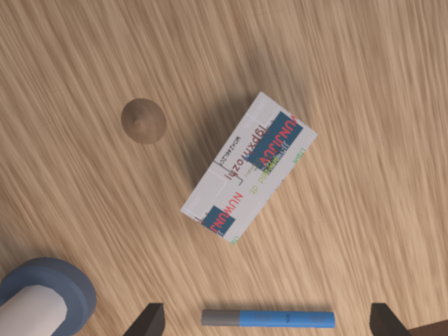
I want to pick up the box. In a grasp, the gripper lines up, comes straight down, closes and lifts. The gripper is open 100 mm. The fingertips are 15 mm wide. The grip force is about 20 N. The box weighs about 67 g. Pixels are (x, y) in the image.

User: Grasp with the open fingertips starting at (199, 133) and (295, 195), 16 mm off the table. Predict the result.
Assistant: It's held firmly, and lifts cleanly.
